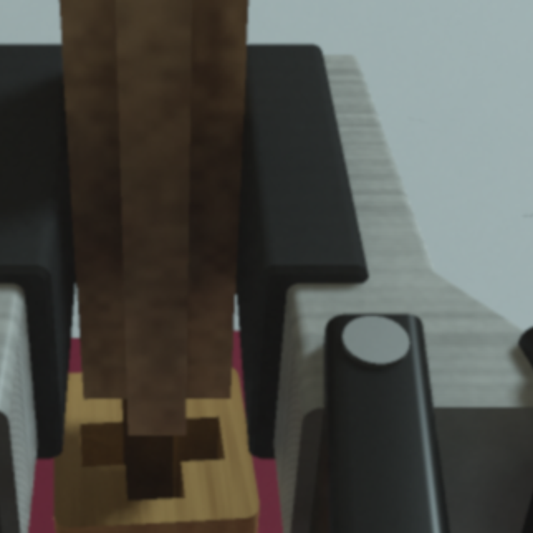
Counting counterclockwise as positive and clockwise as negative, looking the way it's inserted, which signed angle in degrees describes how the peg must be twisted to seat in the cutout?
4°
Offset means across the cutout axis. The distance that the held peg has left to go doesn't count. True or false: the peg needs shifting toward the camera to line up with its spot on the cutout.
True
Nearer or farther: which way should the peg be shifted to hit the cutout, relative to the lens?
Nearer
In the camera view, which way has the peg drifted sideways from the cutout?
To the right
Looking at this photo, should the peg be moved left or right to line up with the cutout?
It should be moved left.
